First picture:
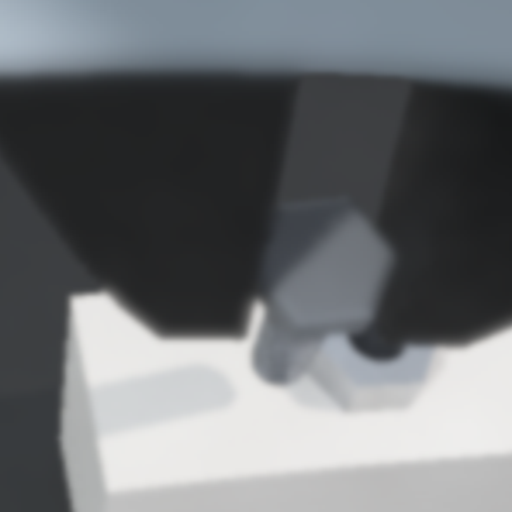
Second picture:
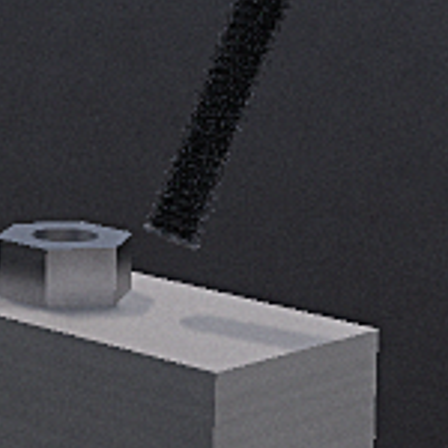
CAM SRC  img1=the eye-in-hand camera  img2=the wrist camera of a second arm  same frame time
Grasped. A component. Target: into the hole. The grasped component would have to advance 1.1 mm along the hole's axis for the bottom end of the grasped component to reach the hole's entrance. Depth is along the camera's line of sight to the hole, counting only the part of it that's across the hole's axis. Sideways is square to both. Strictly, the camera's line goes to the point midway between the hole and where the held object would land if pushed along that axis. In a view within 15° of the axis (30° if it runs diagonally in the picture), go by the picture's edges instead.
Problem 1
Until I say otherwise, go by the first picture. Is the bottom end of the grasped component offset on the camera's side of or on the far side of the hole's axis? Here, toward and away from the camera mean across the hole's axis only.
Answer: camera's side

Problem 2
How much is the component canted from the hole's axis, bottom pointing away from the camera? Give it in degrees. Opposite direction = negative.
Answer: 21
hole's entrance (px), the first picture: (377, 335)
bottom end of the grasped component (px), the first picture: (278, 359)
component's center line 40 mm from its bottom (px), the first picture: (323, 262)
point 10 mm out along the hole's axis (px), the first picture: (401, 283)
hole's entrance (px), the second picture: (64, 235)
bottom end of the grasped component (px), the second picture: (169, 239)
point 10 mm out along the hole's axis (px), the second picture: (67, 135)
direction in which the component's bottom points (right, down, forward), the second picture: [-0.37, 0.92, -0.12]
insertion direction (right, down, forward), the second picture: [-0.03, 1.00, 0.02]
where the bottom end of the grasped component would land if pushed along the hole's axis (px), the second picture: (168, 250)
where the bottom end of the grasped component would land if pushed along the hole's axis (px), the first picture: (276, 365)
